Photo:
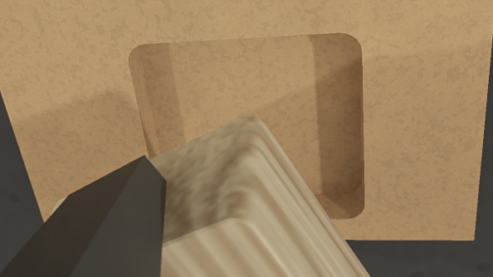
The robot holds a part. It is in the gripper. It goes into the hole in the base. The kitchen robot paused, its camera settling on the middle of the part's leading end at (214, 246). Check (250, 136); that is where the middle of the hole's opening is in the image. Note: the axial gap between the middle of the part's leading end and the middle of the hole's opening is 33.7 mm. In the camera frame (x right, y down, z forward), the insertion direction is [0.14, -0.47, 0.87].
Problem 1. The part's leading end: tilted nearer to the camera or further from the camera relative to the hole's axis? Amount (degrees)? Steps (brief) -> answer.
If it were straight, the part would be seen about 46° from end-on
It's seen about 46° from end-on
Its rear end leans 46 - 46 = 0°
Answer: 0 deg
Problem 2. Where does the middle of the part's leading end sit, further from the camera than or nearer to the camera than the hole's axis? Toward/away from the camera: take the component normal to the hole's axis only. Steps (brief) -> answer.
Leading end at (214, 246), hole at (250, 136)
Gap along the axis ≈ 33.7 mm
Pushed straight in, it lands at (229, 155)
Its miss has a component of 22.2 px further from the camera
Scale that way ≈ 2.95 px/mm
Offset = 22.2 / 2.95 = 7.5 mm
Answer: Further
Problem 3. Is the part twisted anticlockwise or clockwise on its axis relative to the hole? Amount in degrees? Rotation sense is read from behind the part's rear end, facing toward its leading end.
Anticlockwise, 25 deg
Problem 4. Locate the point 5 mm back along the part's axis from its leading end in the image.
(211, 263)
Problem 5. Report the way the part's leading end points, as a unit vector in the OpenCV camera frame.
[0.14, -0.47, 0.87]
